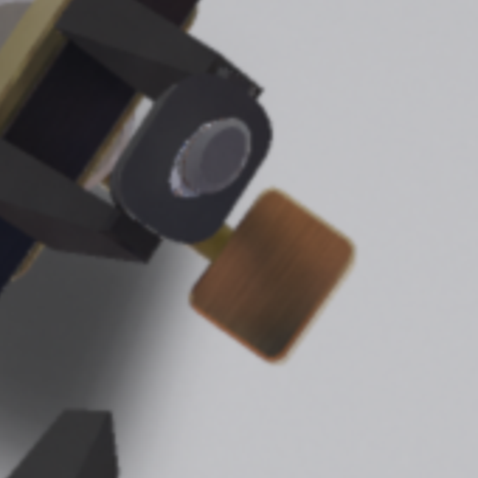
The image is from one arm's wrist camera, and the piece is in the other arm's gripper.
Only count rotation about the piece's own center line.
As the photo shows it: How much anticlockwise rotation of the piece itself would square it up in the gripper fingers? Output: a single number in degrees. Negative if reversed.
-1.3
